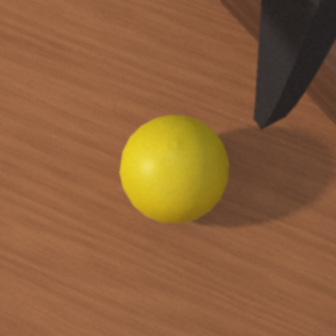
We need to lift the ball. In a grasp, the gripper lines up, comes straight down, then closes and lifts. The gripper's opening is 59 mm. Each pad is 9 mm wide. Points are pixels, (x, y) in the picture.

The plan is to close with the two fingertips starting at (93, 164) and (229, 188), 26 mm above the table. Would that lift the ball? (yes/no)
yes
